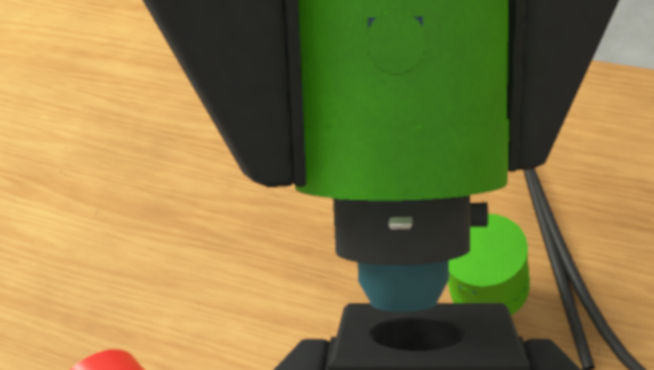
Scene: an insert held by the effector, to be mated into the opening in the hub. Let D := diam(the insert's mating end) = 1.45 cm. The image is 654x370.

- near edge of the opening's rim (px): (417, 350)
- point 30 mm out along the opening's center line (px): (417, 143)
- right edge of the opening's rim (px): (463, 332)
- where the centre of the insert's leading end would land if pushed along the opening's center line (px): (404, 330)
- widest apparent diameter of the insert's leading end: 66 px
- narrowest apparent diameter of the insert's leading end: 19 px
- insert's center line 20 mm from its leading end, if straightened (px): (403, 176)
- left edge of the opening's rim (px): (371, 332)
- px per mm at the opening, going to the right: 6.2
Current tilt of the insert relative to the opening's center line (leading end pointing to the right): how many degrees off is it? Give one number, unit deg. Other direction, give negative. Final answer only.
1
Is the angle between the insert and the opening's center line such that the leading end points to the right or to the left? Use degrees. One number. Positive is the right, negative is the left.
1
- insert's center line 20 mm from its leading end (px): (401, 175)
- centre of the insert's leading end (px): (404, 302)
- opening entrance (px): (417, 332)
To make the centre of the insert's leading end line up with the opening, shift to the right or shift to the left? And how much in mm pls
2 mm right
